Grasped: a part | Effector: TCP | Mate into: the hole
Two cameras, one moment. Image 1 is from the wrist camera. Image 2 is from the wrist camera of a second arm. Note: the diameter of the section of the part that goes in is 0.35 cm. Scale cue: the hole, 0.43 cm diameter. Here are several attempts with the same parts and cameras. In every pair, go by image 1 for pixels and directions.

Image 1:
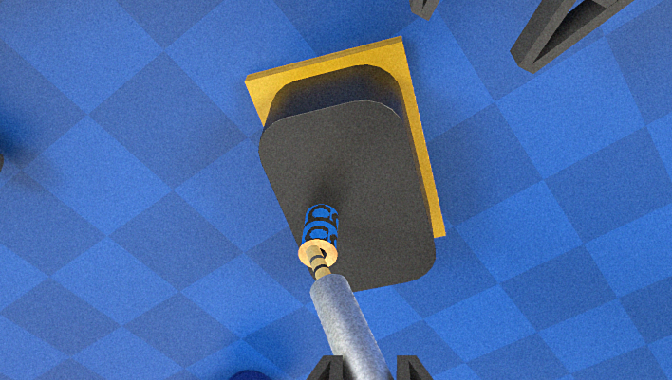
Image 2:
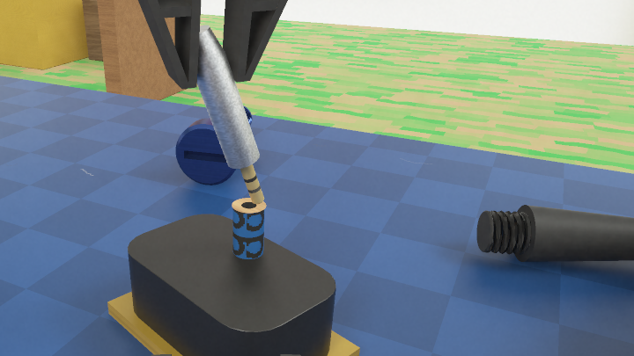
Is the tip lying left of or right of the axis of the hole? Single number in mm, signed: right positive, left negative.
-1
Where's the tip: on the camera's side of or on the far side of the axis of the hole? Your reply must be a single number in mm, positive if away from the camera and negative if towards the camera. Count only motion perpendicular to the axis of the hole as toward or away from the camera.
-4
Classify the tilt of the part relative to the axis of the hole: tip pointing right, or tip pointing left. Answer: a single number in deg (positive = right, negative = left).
-20
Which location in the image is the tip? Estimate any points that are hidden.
[312, 249]
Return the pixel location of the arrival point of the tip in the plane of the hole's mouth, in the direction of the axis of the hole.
[313, 242]
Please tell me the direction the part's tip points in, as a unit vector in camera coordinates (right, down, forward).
[-0.34, -0.58, 0.74]

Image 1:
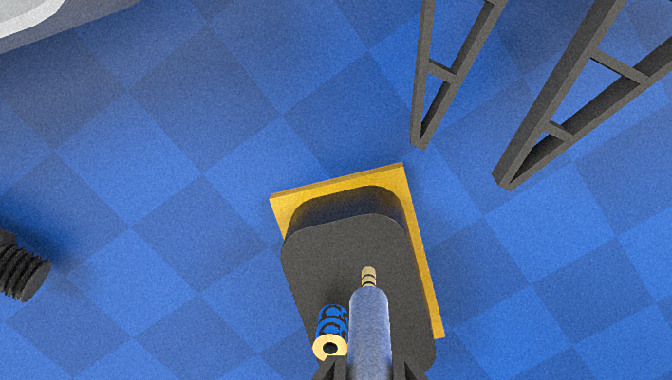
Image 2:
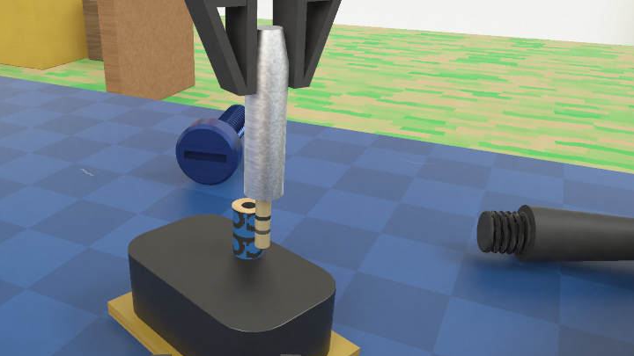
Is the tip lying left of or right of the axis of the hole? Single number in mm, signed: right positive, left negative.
9
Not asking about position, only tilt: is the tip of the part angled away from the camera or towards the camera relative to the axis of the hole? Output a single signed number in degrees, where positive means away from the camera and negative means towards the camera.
1
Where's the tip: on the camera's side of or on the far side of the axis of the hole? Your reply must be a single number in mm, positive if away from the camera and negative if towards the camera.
-27
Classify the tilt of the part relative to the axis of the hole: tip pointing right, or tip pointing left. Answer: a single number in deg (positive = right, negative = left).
0
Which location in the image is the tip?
[368, 271]
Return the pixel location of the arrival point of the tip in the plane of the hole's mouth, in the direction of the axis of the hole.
[368, 265]
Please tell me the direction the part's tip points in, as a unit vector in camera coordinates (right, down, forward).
[-0.01, -0.42, 0.91]

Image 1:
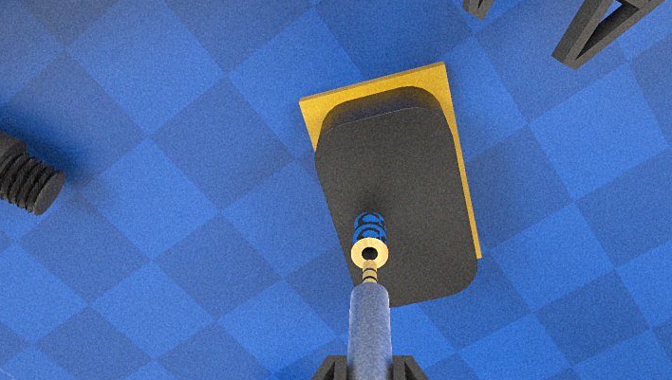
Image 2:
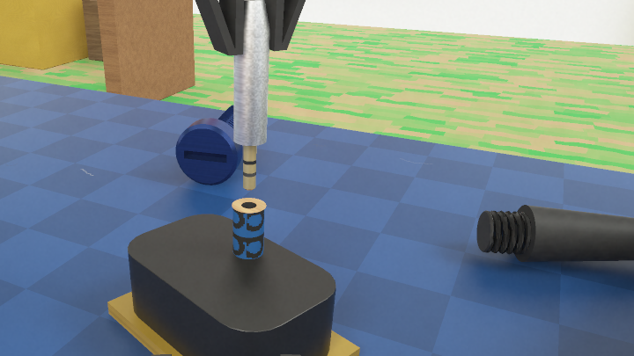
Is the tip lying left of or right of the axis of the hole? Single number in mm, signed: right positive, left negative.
0
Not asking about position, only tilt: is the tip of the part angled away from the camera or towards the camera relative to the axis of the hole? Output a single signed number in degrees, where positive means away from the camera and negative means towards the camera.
0
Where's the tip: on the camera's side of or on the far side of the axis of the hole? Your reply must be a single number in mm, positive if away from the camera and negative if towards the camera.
0
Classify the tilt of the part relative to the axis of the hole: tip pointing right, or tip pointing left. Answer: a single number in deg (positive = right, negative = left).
0
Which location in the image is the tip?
[369, 264]
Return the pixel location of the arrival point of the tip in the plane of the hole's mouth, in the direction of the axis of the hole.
[369, 253]
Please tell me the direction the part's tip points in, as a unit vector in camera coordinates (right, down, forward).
[0.00, -0.47, 0.88]

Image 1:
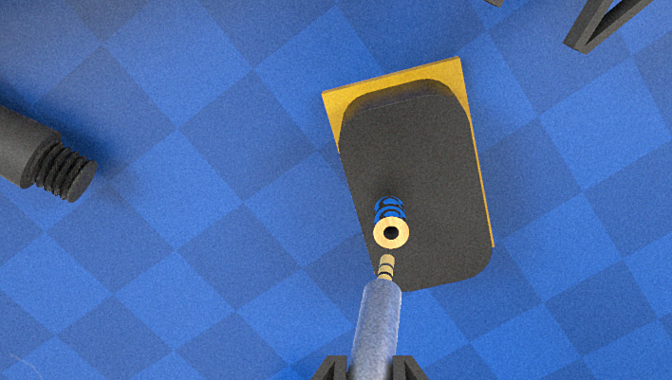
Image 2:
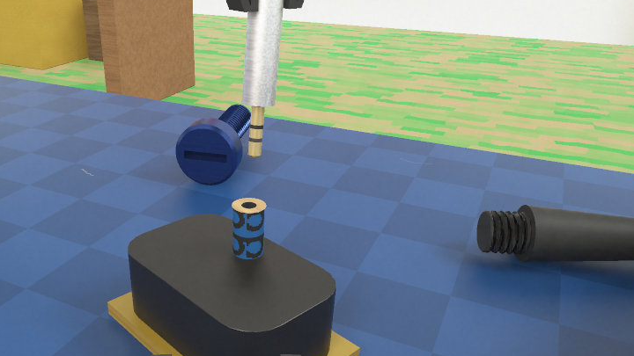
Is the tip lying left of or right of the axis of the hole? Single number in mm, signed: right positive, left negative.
-1
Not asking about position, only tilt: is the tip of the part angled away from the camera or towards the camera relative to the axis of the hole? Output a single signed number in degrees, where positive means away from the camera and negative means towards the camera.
-5
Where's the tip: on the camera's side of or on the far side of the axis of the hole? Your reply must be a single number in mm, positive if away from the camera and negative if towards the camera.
0
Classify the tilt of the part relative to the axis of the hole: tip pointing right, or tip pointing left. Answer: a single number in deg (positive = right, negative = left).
7
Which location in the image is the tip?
[387, 258]
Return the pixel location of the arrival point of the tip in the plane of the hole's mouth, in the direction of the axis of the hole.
[386, 232]
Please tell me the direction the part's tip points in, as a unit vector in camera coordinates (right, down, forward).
[0.11, -0.51, 0.85]

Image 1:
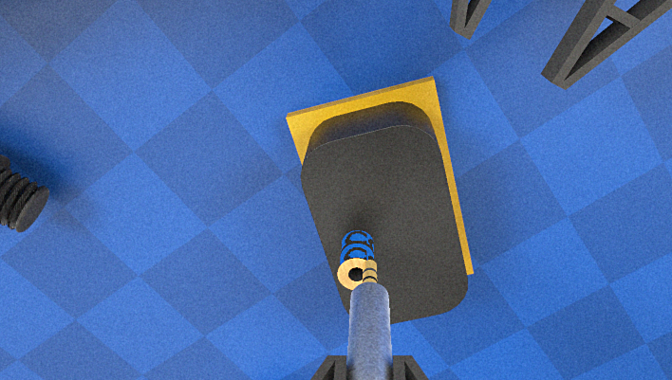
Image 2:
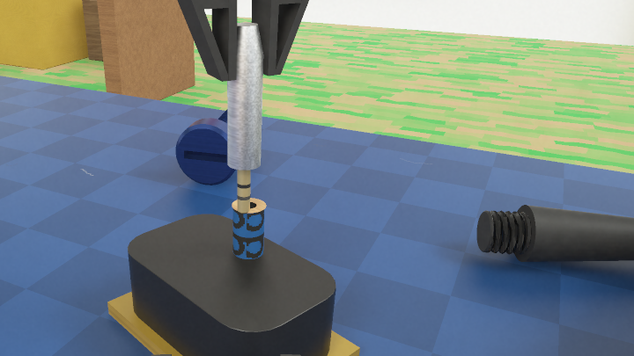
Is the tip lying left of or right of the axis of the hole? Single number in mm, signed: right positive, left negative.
3
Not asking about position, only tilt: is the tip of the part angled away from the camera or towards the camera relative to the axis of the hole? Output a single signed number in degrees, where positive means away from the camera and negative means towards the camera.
0
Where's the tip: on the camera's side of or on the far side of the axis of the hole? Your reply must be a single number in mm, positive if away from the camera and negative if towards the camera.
-3
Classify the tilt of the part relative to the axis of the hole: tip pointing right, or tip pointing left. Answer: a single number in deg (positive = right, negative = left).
0
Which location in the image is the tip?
[369, 264]
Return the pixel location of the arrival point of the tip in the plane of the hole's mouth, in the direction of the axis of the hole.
[369, 264]
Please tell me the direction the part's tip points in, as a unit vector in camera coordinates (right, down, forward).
[0.00, -0.47, 0.88]

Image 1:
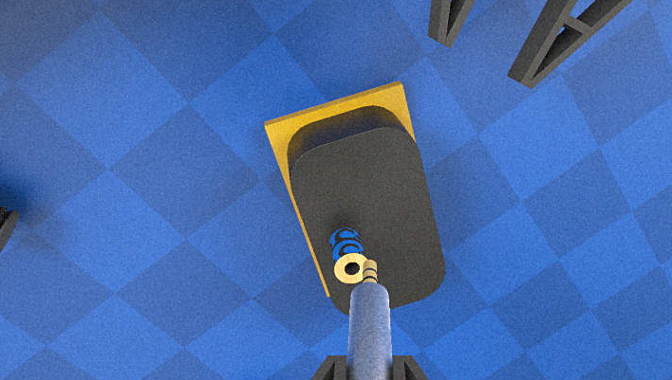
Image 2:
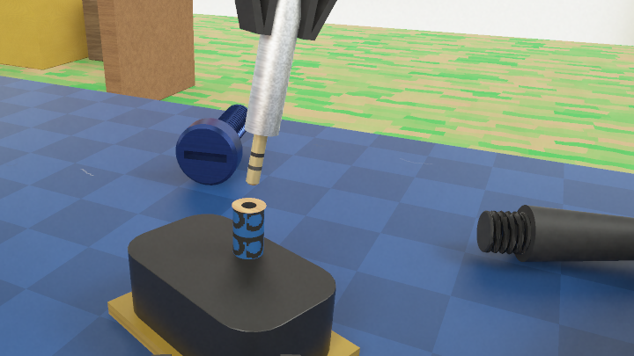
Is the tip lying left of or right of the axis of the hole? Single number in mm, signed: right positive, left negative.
5
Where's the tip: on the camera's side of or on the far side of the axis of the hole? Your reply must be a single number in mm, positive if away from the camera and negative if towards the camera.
-6
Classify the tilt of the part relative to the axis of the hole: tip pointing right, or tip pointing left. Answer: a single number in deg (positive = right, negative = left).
10
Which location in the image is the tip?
[369, 264]
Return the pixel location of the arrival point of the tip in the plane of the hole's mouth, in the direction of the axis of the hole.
[363, 244]
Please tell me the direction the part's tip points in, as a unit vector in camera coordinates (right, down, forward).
[0.00, -0.47, 0.88]
